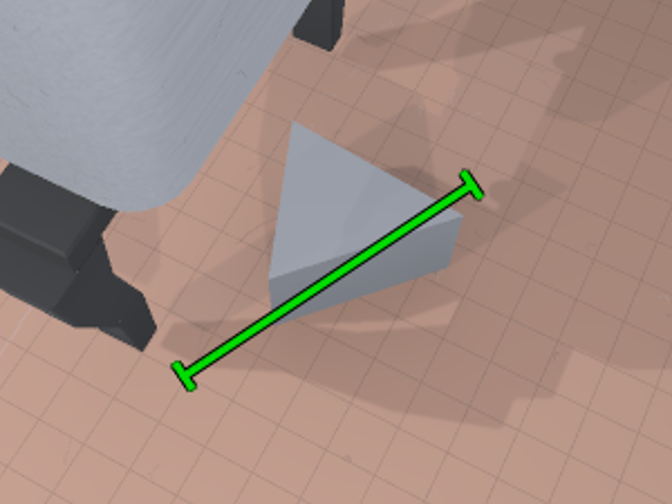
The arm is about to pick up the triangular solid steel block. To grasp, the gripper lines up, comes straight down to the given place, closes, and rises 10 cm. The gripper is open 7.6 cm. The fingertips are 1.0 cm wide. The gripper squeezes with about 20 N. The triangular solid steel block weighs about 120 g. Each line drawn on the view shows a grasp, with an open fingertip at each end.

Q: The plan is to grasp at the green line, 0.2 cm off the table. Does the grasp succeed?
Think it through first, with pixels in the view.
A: Open fingertips: [183, 376] and [471, 184]
Way in: clear.
The fingers overlap it by 2.2 cm from their tips.
Width at the pads: 3.5 cm
Once gripped, the pads press on it about 10° from head-on.
Weight: about 120 g
Center of mass: [339, 230], 0.7 cm horizontally from the middle of where it's gripped
The pads can hold that.
Answer: Yes
